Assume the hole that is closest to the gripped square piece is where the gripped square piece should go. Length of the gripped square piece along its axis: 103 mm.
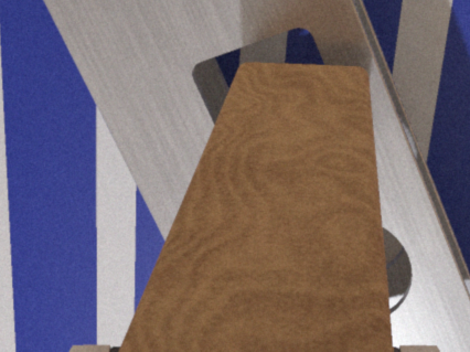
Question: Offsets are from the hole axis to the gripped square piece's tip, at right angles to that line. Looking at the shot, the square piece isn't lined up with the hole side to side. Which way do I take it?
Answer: Left
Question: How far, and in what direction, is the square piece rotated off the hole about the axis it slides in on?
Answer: 23 degrees clockwise
